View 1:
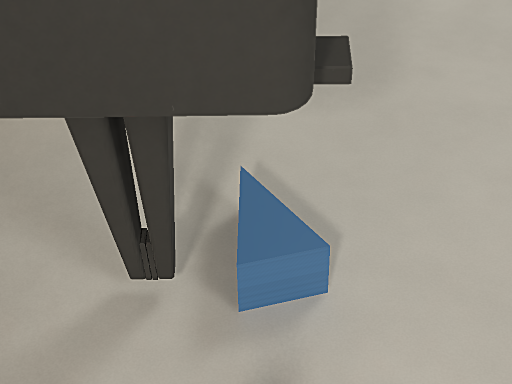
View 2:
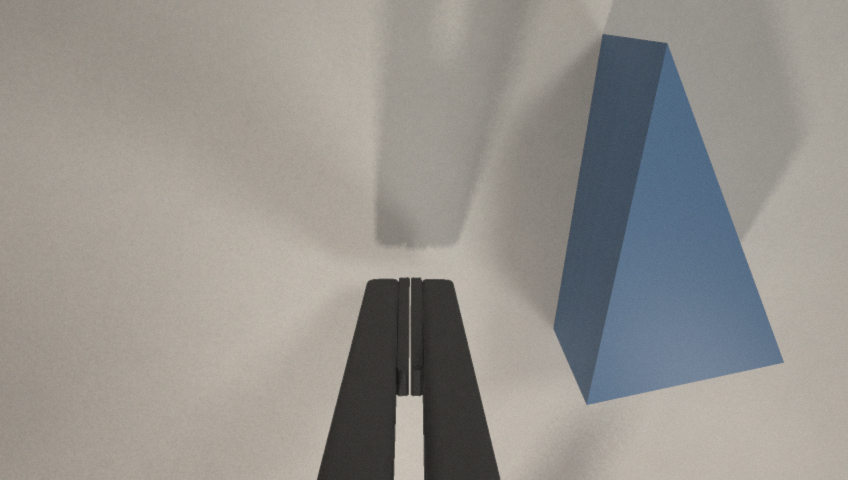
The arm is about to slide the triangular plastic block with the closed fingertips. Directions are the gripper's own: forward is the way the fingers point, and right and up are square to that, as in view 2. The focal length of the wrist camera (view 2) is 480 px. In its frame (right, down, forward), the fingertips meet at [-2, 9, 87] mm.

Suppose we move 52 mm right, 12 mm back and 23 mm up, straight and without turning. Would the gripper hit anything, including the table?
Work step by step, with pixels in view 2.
Path of the gripper's tip: [410, 290] to [796, 223]
Height above the table: 6 mm to 22 mm
After 24 mm, a finger hits the triangular plastic block at [605, 322].
Answer: Yes
